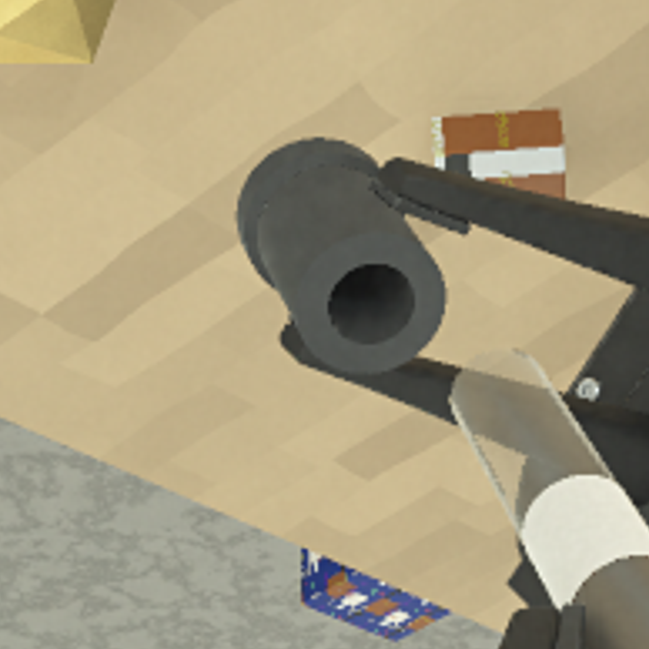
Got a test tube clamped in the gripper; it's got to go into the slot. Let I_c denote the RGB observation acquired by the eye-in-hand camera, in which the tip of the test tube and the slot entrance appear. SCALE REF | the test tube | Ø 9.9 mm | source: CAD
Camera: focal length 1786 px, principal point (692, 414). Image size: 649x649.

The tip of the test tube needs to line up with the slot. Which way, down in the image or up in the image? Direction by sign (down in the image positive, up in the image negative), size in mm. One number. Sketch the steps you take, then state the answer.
Leading end at (496, 389), slot at (371, 304)
Gap along the axis ≈ 52.4 mm
Pushed straight in, it lands at (372, 208)
Its miss has a component of 94.6 px up in the image
Scale that way ≈ 7.38 px/mm
Offset = 94.6 / 7.38 = 12.8 mm
Final answer: 12.8

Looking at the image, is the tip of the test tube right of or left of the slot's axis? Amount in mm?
right, 1.2 mm
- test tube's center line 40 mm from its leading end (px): (623, 602)
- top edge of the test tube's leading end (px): (494, 349)
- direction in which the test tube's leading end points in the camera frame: [-0.35, -0.45, 0.82]
